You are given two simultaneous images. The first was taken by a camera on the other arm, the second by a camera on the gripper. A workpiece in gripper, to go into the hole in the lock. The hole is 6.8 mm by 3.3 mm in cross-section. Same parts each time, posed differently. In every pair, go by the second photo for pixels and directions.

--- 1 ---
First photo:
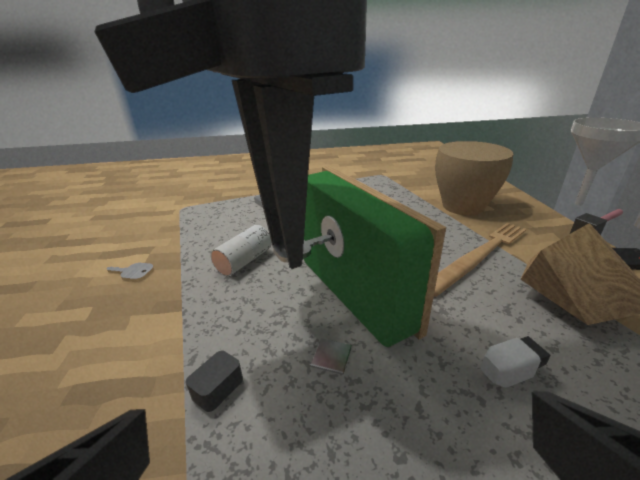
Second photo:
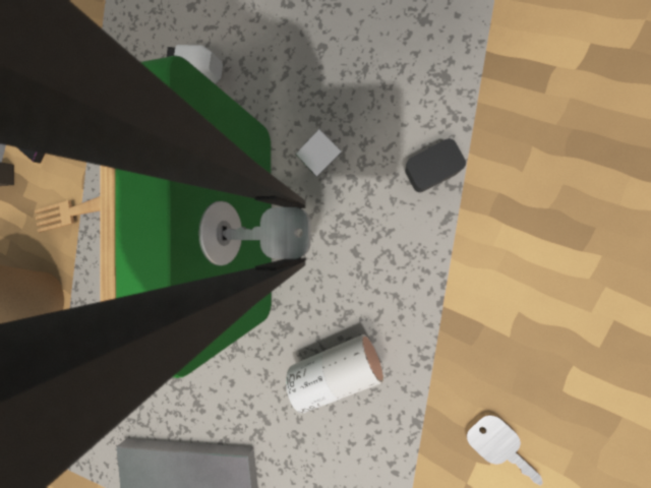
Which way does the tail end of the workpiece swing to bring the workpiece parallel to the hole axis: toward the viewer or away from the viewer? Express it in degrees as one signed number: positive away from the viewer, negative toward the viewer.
0.0
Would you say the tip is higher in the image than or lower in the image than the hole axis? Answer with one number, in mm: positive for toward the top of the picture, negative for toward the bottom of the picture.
0.0
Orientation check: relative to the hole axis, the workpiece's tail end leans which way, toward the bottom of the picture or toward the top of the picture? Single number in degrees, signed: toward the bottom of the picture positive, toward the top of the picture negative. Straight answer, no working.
0.0
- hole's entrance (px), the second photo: (224, 233)
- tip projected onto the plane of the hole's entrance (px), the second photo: (224, 233)
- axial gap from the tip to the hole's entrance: 0.2 mm

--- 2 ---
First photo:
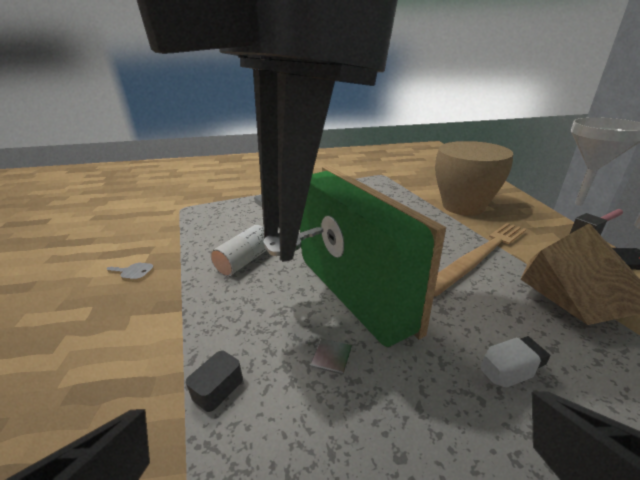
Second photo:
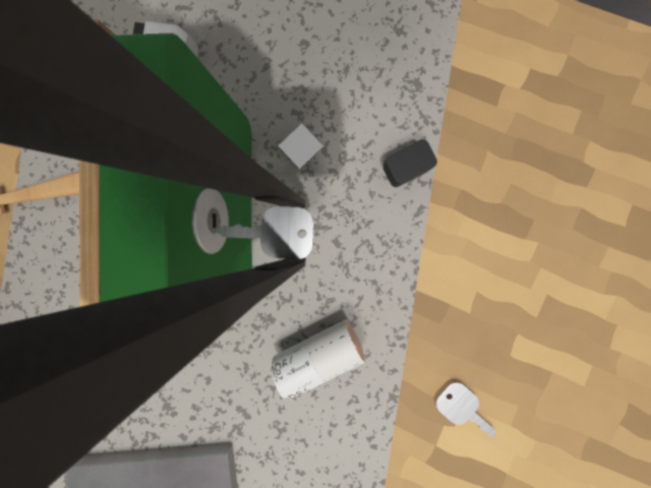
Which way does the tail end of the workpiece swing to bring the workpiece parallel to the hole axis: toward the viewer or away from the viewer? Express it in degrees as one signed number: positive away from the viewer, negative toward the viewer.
-3.3
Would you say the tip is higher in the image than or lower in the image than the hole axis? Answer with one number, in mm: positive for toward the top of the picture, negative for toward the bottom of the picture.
-4.0
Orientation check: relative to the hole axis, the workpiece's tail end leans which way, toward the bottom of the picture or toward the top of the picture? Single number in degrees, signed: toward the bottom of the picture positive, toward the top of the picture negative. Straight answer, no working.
2.8
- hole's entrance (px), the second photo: (214, 220)
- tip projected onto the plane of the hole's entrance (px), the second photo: (207, 229)
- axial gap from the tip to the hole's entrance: 4.4 mm

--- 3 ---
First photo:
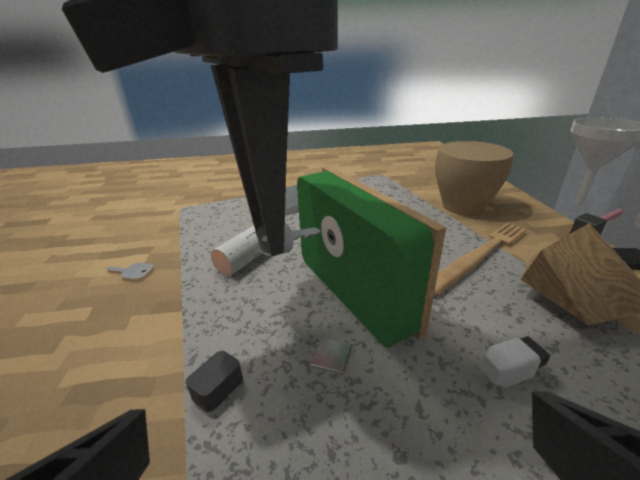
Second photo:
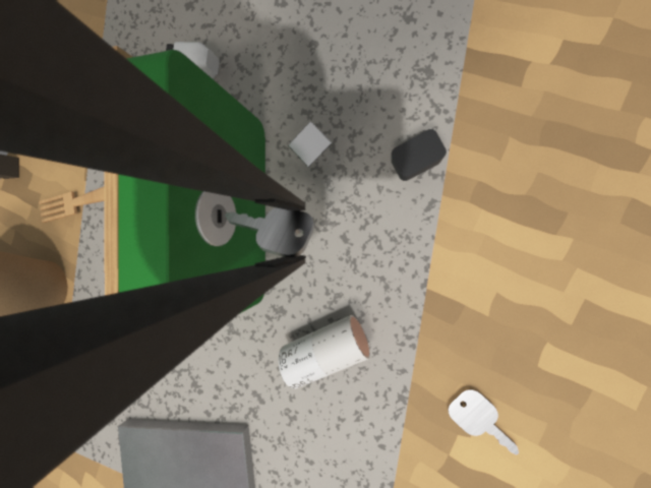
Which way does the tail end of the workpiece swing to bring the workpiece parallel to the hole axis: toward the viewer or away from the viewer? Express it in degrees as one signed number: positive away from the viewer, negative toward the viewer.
1.2
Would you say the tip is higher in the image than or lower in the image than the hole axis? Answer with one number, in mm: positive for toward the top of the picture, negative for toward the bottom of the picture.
0.3
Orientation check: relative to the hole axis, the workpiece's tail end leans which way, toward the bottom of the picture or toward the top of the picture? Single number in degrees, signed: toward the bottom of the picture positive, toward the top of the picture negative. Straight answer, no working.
14.2
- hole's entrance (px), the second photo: (219, 216)
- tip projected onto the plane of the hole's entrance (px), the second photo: (209, 215)
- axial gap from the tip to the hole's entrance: 9.2 mm

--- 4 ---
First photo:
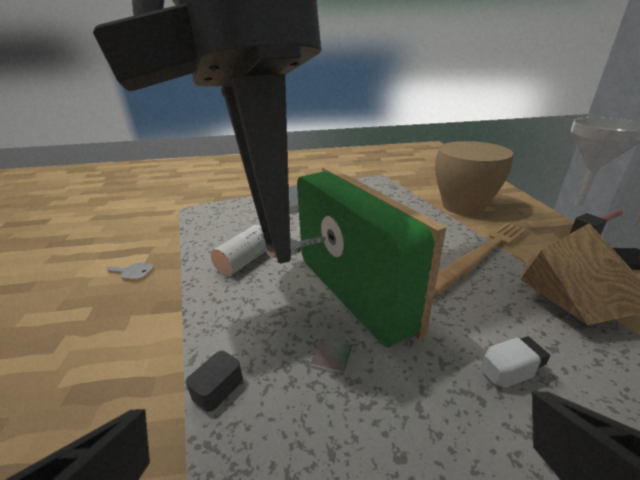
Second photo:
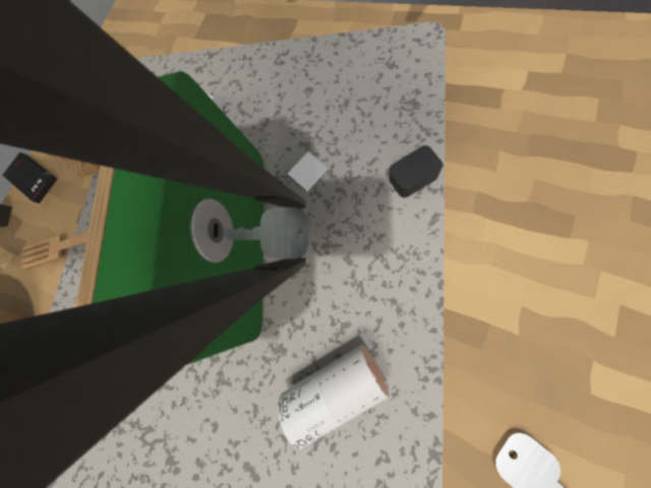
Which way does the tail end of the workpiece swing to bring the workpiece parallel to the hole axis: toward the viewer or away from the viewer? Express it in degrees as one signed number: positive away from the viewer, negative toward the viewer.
2.3
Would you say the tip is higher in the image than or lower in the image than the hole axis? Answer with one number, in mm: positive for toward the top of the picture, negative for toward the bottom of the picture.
-1.8
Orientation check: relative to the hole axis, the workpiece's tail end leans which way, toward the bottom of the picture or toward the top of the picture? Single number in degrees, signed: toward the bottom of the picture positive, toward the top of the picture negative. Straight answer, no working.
5.5
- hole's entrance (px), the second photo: (215, 230)
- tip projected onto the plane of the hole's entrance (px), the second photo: (216, 234)
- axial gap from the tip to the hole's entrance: 4.4 mm

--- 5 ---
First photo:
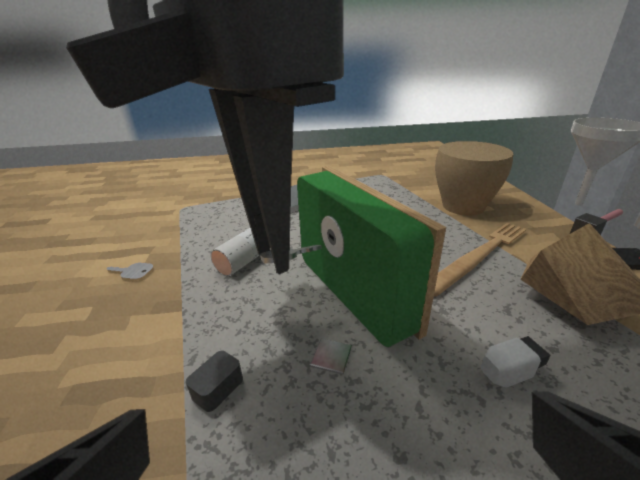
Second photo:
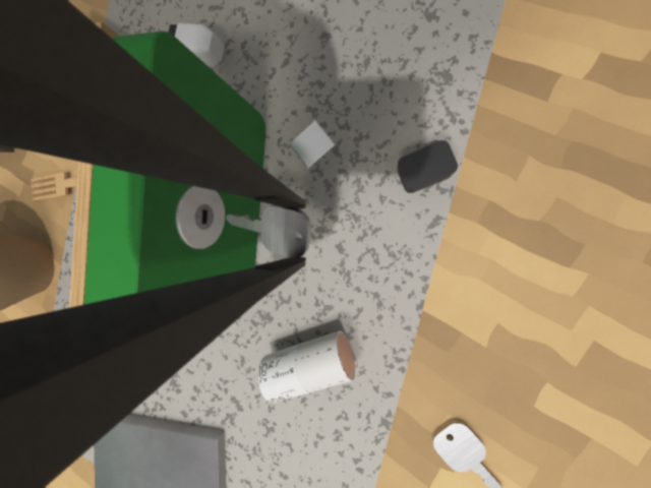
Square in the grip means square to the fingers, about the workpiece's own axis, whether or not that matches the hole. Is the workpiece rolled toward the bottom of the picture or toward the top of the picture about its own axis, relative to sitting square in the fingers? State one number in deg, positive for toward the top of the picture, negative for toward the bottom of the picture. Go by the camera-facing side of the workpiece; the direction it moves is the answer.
-19.6
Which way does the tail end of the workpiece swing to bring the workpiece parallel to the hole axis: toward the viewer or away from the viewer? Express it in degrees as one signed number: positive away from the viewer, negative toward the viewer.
1.6
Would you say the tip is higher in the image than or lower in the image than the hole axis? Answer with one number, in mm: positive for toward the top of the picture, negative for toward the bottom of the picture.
1.1
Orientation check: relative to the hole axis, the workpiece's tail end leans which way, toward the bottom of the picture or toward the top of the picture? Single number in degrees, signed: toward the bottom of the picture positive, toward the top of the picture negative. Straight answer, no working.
8.7
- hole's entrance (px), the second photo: (204, 216)
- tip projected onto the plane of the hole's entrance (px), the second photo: (211, 215)
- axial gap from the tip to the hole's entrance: 9.2 mm

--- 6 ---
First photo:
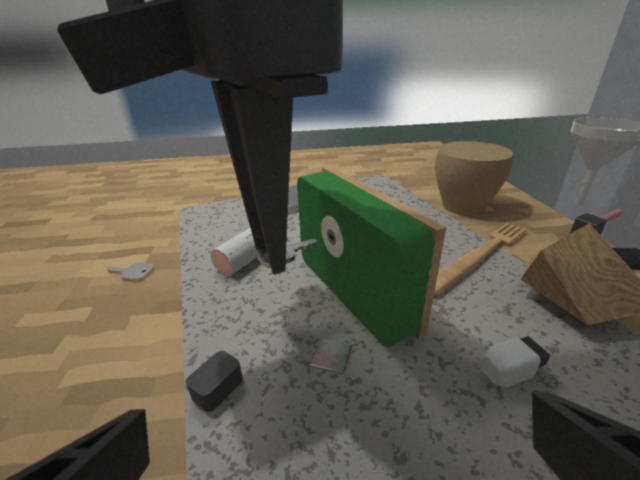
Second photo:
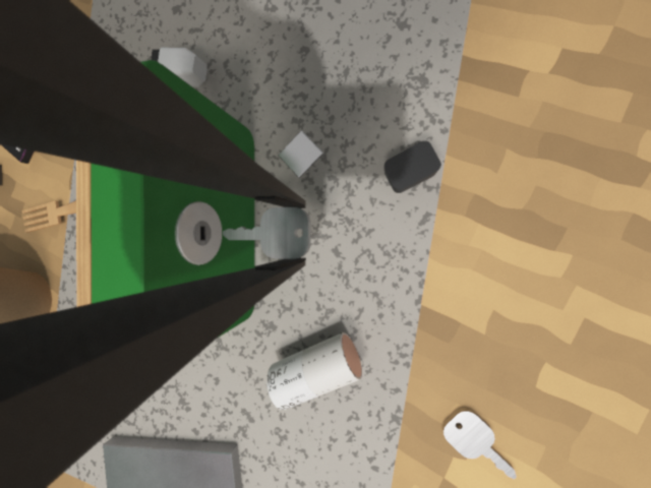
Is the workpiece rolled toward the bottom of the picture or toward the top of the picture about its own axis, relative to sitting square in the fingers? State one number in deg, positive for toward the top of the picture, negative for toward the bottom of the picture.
0.0
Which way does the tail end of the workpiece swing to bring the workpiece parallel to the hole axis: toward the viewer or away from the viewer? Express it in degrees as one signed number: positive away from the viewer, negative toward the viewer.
0.3
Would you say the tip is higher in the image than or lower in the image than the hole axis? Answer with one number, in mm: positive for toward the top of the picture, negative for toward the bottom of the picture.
0.0
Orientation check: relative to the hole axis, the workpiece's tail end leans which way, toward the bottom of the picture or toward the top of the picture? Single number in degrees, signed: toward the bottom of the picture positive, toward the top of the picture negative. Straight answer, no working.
0.0
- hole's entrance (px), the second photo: (202, 233)
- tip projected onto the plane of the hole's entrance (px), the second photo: (202, 233)
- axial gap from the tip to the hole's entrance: 11.8 mm
